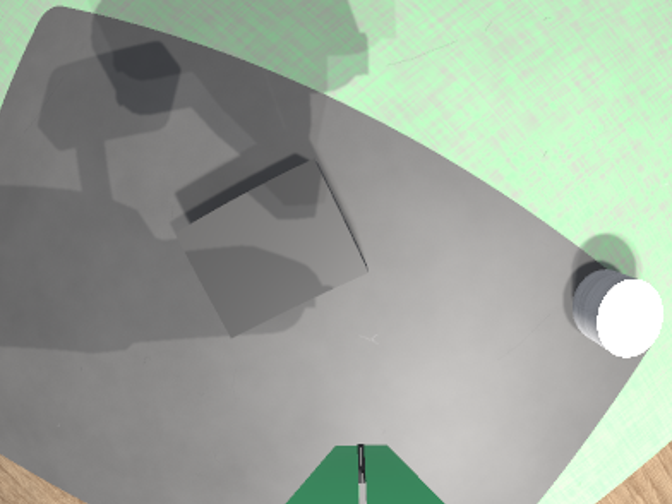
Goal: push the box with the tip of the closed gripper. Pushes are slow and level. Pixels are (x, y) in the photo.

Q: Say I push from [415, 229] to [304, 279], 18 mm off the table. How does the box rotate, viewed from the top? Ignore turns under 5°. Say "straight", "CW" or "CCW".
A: CW
